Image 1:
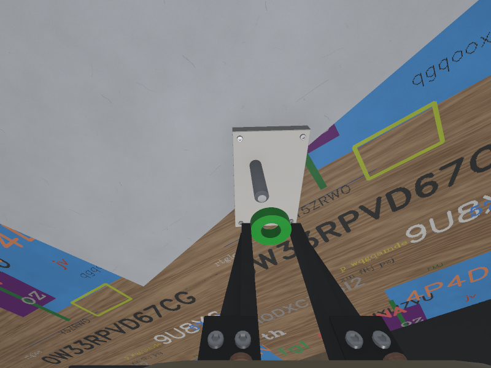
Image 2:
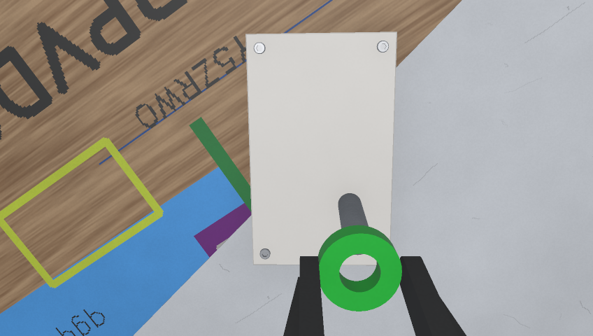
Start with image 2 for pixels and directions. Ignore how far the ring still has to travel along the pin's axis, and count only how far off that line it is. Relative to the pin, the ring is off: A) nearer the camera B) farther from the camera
A
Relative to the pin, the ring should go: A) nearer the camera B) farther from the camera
B
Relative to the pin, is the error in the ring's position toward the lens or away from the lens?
Toward the lens
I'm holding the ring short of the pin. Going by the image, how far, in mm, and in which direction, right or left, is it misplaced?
1.6 mm, left
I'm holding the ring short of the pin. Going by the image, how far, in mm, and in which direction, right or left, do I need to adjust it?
1.6 mm, right
